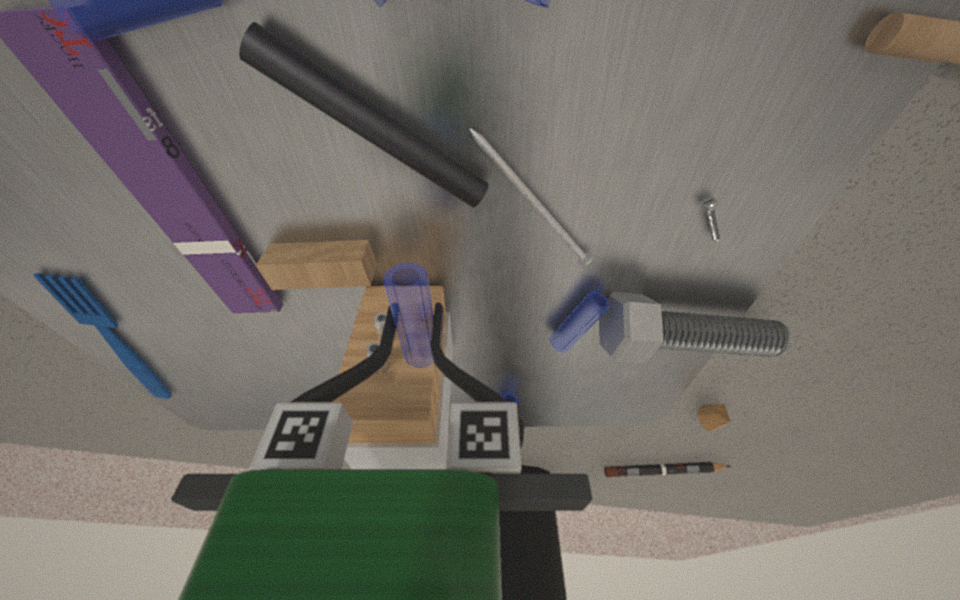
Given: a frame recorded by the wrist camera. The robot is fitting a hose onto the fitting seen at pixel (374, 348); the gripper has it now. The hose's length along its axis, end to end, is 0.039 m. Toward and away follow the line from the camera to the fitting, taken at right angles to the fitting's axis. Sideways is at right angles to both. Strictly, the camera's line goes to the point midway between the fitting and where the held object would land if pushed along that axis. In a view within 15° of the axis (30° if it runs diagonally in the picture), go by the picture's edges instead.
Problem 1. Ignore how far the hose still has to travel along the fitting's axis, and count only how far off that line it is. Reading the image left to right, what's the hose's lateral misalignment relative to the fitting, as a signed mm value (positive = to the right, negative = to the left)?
+16.2 mm

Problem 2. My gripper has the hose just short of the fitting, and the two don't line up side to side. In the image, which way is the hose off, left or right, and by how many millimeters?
Right, 16.2 mm

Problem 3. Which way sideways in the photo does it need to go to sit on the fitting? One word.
left

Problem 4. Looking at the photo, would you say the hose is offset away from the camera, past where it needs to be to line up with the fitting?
No

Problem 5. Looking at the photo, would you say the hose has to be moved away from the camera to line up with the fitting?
Yes

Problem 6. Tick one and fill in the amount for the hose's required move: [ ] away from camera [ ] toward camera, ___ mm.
Away from camera, 11.2 mm
